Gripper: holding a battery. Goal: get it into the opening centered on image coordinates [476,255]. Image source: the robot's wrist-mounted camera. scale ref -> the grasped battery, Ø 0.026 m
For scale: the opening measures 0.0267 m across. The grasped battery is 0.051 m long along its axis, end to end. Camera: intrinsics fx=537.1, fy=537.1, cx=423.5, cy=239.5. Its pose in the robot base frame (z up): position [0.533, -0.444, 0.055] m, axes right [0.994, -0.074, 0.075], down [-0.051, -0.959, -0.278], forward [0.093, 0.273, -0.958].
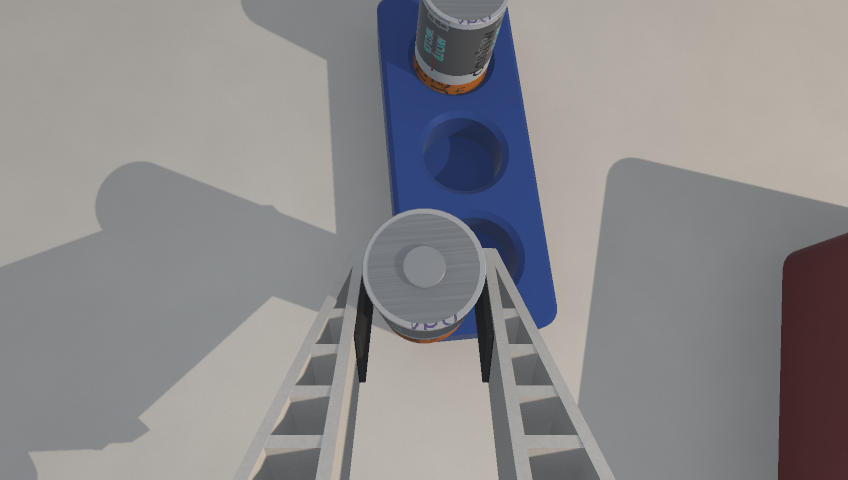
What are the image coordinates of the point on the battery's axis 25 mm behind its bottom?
(424,286)

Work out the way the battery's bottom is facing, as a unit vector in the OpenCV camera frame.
[0.00, 0.24, 0.97]

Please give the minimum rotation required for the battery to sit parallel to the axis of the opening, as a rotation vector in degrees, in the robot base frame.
[-2, 4, 0]

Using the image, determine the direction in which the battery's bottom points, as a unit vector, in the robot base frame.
[0.08, 0.03, -1.00]

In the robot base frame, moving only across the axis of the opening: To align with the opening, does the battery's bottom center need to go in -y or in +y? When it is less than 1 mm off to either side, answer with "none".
+y

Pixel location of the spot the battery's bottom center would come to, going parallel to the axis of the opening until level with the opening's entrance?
(423,301)

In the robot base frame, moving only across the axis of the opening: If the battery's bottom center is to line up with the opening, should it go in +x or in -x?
+x

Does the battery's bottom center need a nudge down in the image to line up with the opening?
No

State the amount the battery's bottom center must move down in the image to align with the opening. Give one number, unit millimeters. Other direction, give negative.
-15

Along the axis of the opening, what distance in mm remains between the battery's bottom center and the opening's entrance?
3 mm

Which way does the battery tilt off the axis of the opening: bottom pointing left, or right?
Right

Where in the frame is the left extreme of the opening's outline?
(434,254)

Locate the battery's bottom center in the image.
(424,299)

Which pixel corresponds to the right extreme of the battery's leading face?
(467,299)

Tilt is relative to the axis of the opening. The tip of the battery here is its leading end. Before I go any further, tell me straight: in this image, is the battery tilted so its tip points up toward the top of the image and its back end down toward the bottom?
Yes

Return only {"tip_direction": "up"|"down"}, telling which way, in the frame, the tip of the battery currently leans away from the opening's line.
{"tip_direction": "up"}
